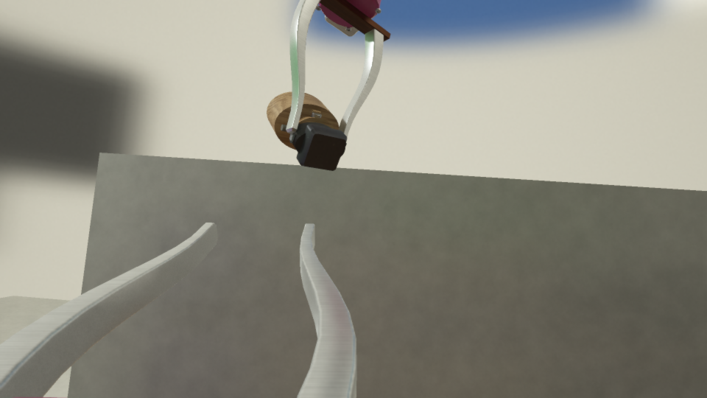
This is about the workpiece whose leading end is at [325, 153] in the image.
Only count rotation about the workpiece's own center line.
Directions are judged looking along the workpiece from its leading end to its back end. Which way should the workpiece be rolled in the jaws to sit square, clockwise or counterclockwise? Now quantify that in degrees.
clockwise, 12°

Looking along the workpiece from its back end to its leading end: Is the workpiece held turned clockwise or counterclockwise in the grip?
clockwise

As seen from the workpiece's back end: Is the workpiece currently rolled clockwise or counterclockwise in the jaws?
clockwise

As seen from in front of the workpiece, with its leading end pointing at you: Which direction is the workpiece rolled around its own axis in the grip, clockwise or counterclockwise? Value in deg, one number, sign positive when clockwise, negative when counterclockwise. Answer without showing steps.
-12
